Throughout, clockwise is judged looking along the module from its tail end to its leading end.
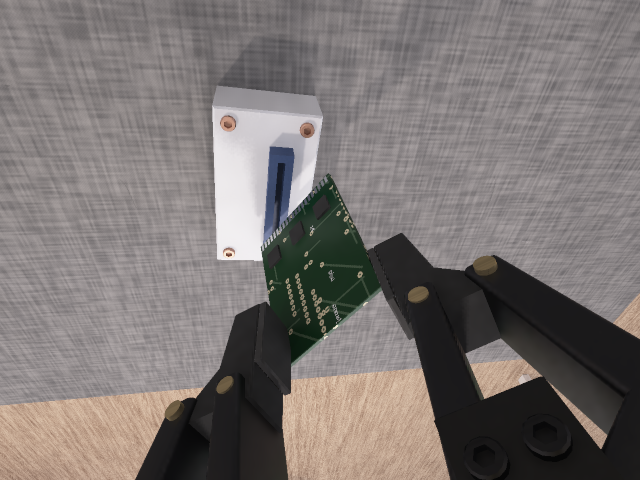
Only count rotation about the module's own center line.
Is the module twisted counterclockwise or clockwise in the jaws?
Counterclockwise

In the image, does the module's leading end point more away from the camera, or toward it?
Away
